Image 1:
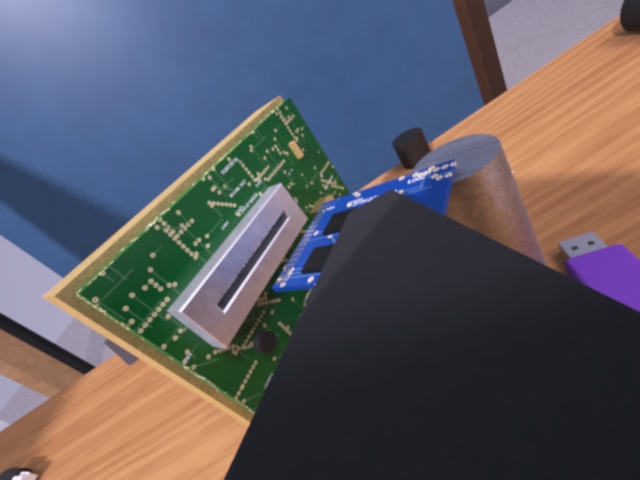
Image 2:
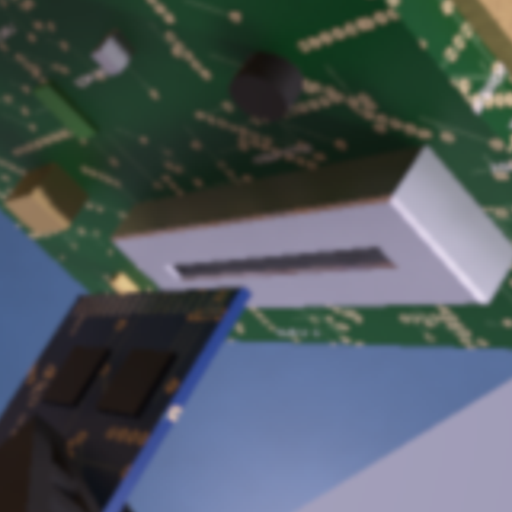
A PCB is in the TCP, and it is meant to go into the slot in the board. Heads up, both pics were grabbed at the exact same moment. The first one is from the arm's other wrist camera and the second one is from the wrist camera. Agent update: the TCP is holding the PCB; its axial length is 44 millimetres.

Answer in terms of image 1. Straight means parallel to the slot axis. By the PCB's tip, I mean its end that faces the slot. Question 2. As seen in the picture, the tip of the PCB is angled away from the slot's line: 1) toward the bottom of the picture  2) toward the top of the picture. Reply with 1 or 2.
1
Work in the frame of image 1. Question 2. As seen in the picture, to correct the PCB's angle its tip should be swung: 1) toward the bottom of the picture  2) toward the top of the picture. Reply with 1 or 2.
2
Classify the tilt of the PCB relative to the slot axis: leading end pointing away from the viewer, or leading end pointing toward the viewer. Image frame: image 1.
Away
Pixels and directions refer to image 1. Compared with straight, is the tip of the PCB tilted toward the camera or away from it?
The tip is tilted 2° away from the camera.
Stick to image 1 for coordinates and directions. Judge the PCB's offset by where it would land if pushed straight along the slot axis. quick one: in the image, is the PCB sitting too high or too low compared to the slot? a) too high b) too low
a
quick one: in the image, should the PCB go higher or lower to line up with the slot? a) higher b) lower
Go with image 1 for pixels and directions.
b
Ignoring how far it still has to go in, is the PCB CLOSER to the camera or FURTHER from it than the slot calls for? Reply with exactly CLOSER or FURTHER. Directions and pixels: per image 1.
FURTHER
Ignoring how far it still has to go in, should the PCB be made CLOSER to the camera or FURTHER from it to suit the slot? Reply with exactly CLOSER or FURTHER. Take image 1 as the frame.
CLOSER
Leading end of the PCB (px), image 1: (302, 242)
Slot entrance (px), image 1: (257, 255)
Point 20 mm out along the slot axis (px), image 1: (306, 247)
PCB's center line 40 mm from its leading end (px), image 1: (427, 213)
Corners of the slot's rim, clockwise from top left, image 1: (284, 211), (289, 217), (224, 310), (217, 304)
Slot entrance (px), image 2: (263, 266)
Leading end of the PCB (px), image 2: (154, 293)
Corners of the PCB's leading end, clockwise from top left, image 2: (79, 293), (244, 284), (253, 293), (87, 300)
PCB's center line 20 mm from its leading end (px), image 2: (74, 419)
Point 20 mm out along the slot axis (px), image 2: (178, 393)
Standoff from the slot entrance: 8.5 mm
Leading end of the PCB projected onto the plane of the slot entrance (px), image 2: (189, 243)
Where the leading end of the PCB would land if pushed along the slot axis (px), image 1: (283, 245)
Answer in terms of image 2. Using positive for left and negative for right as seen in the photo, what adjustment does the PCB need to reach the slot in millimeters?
-9.4 mm
